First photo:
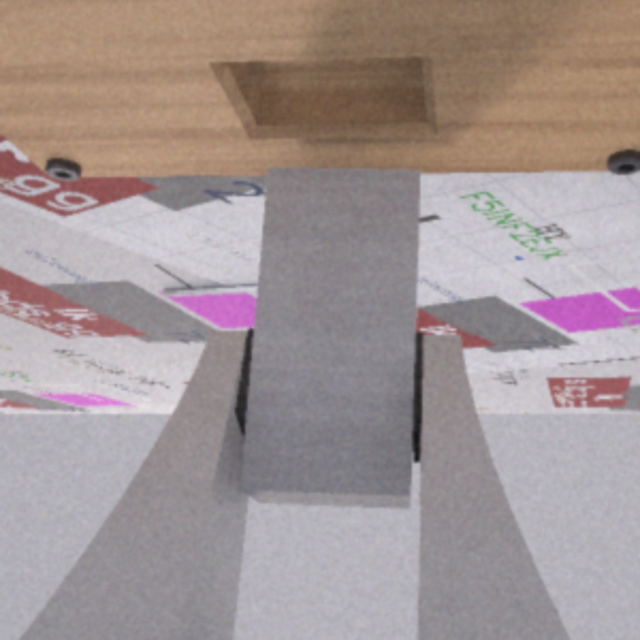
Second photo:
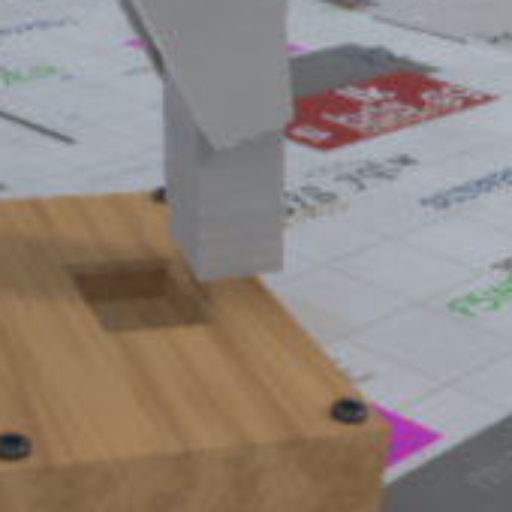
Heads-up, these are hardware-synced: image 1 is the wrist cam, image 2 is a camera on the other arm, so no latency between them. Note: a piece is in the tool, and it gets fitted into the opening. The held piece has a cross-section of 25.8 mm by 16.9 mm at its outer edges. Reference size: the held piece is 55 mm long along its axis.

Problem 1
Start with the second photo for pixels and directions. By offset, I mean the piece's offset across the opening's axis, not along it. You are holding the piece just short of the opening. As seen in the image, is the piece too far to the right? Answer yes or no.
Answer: Yes

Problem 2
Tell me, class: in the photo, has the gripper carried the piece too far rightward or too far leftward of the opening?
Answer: It has carried it too far rightward.

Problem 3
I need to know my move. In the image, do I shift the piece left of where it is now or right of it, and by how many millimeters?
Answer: Left of it, 16 mm

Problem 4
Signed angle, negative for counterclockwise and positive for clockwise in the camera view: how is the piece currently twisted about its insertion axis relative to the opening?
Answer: 3°

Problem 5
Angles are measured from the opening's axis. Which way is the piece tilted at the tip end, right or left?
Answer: Right

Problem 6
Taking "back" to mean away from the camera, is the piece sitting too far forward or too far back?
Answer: too far back

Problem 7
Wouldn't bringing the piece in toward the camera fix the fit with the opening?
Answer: Yes

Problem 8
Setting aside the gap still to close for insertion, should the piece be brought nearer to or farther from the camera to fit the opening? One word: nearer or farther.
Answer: nearer
